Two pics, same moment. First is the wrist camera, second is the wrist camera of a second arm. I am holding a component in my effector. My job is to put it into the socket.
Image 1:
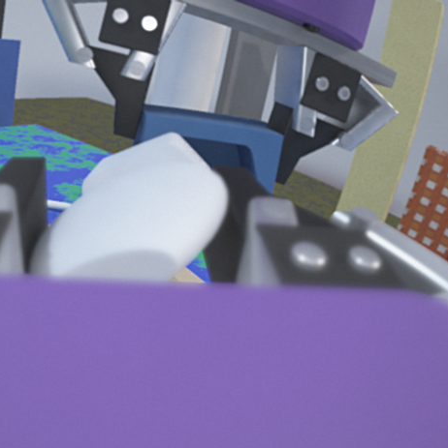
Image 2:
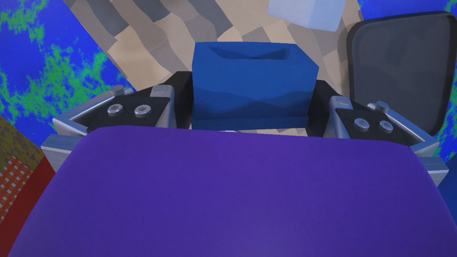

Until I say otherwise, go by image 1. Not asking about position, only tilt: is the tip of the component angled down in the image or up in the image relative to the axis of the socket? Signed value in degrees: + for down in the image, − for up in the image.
1
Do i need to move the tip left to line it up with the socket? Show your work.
Tip at [146, 169], socket at [211, 164]
Gap along the axis ≈ 11.2 mm
Pushed straight in, it lands at [143, 160]
Its miss has a component of 68.0 px left
Scale that way ≈ 3.52 px/mm
Offset = 68.0 / 3.52 = 19.3 mm
Final answer: No
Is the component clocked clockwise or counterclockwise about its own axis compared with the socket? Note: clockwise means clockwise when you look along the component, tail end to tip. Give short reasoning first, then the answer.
Across its tip, its midline runs from [97, 188] to [198, 150]
Matched to the socket, that would run from [92, 162] to [201, 177]
So it's rolled about 29° counterclockwise
Final answer: Counterclockwise
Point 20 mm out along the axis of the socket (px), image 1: [228, 181]
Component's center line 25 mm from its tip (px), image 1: [138, 193]
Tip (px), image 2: [308, 23]
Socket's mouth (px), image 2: [252, 51]
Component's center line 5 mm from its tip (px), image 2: [311, 10]
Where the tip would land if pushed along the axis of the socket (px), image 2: [303, 52]
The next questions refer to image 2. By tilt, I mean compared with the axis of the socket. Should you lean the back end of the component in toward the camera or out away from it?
toward
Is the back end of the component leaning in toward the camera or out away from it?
away
